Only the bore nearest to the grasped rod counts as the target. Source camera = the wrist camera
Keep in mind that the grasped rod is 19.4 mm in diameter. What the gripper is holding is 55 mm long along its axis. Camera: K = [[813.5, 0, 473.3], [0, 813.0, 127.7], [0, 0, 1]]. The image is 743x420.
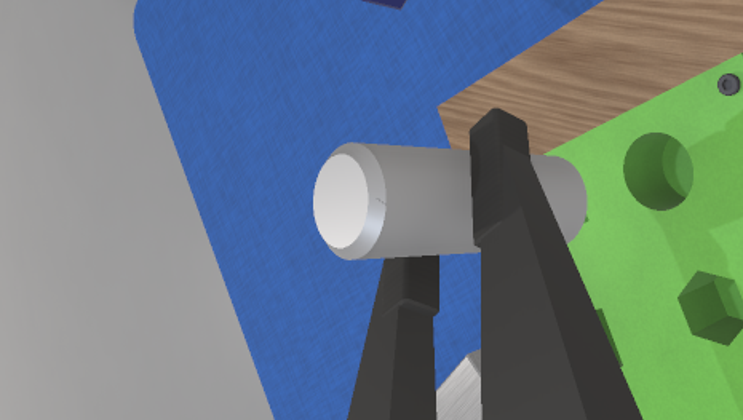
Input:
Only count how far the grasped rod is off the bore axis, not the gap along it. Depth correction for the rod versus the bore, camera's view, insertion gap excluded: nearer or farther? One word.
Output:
farther
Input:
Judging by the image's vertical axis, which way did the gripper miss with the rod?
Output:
Down
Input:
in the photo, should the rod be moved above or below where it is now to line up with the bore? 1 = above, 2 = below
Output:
1
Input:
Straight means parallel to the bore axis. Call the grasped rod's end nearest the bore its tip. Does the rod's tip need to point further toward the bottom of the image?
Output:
No
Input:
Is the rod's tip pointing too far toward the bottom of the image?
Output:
Yes
